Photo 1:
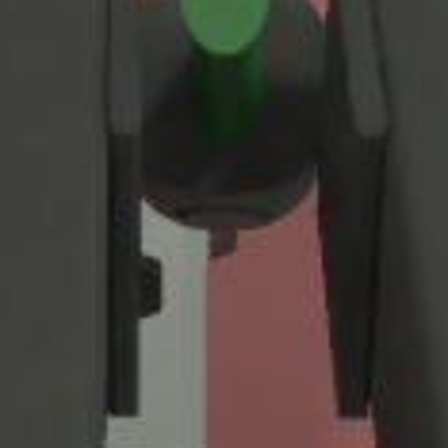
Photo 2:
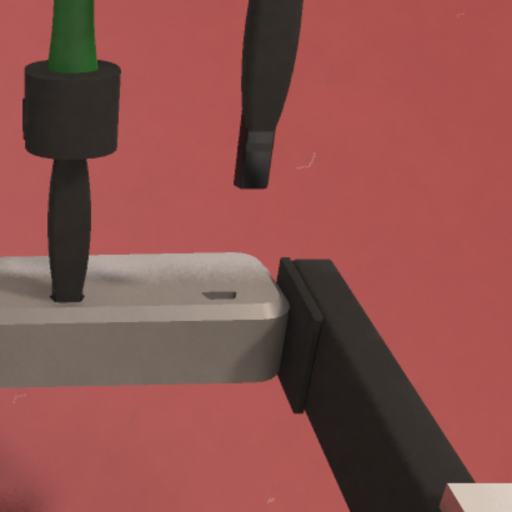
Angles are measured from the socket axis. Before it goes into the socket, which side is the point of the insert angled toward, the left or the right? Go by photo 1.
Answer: It's angled toward the right.

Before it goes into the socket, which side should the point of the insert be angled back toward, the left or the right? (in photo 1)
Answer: It should be angled back toward the left.

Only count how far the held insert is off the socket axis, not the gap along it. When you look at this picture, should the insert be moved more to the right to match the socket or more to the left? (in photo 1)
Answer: left

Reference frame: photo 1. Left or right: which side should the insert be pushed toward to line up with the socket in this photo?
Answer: left

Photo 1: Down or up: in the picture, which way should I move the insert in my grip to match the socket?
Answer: down

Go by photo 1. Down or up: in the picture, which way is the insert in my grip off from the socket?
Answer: up

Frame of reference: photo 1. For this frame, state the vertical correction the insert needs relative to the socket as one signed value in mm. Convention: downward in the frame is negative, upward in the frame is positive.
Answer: -1.2 mm
